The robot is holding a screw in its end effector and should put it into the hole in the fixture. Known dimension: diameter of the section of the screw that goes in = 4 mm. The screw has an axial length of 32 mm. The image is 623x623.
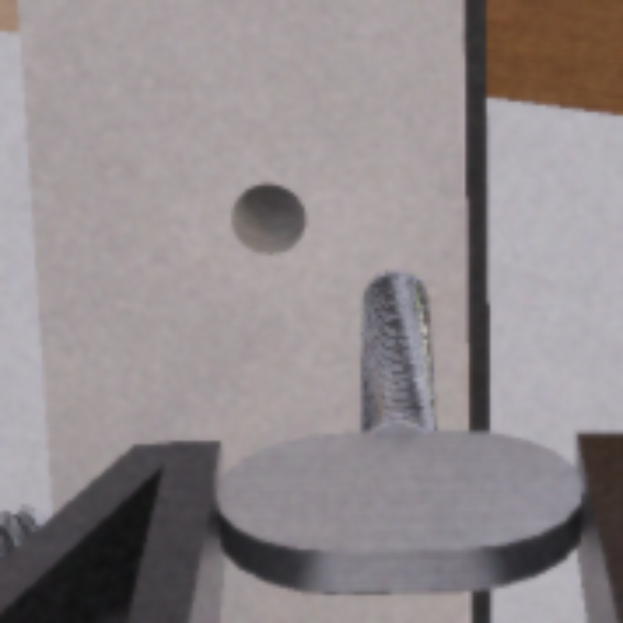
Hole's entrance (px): [268, 219]
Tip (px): [395, 300]
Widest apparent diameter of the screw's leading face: 68 px
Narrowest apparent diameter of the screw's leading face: 63 px
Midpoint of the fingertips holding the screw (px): [400, 493]
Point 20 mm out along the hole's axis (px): [237, 347]
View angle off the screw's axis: 23 degrees
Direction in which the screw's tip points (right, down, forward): [-0.01, -0.30, 0.95]
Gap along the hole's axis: 11.9 mm

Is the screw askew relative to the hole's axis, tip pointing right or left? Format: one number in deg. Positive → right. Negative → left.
-3

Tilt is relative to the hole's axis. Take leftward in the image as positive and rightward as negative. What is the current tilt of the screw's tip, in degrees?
3°
